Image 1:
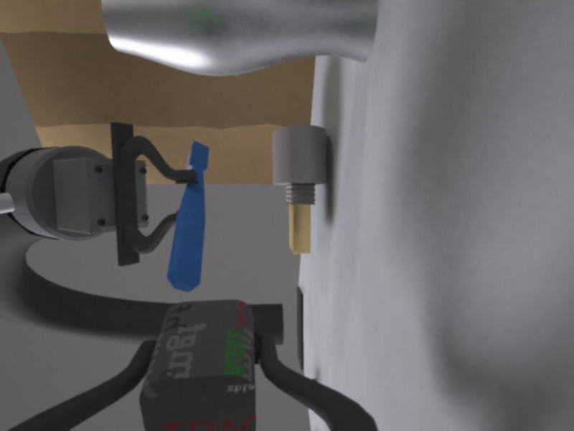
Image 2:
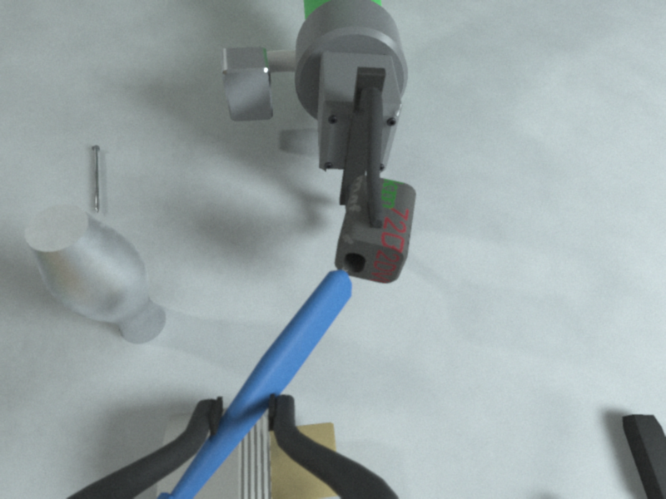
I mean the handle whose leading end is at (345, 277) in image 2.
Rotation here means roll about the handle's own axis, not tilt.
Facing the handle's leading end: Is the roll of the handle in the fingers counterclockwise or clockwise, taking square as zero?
clockwise
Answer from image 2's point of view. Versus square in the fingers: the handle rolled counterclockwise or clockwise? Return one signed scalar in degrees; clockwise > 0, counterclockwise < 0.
-31
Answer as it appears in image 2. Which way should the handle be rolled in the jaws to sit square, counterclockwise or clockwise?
clockwise
